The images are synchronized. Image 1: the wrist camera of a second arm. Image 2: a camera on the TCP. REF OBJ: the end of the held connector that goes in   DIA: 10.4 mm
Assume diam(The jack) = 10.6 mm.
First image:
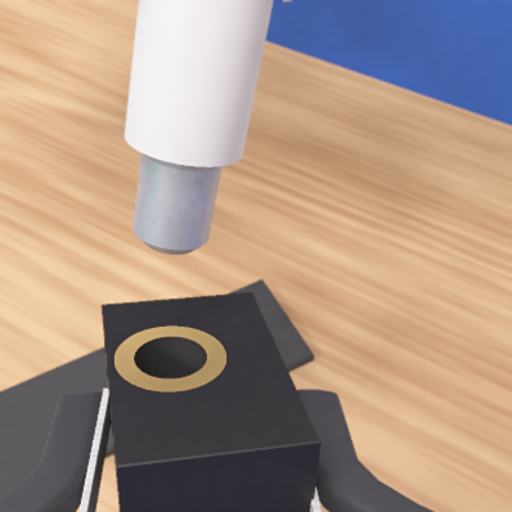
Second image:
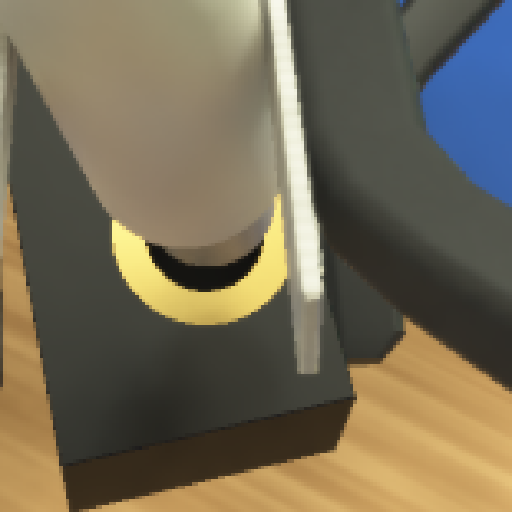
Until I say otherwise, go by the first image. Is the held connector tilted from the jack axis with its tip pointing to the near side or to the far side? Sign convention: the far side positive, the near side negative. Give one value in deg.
1

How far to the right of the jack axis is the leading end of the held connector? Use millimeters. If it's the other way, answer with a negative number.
0.2

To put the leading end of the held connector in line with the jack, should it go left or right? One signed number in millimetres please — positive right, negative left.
-0.2

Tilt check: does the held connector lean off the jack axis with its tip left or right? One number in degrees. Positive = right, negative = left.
-9

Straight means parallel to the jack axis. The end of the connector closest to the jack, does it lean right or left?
It leans left.

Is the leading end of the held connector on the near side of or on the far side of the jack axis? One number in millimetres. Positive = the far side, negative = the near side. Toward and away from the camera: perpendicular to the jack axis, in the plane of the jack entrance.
3.4

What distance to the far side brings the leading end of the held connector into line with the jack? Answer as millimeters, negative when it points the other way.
-3.4

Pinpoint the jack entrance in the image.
[170, 357]

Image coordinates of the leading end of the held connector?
[169, 242]

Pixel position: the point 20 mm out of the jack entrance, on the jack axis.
[167, 231]

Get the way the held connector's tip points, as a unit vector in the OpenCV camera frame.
[-0.17, 0.84, 0.52]

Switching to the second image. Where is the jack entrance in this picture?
[204, 231]

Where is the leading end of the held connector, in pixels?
[212, 207]

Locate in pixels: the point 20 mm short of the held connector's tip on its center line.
[177, 116]

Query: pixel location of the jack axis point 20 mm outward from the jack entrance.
[211, 152]

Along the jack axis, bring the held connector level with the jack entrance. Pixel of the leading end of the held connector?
[206, 270]

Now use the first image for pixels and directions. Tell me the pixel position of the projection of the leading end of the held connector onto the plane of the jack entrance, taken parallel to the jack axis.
[171, 343]
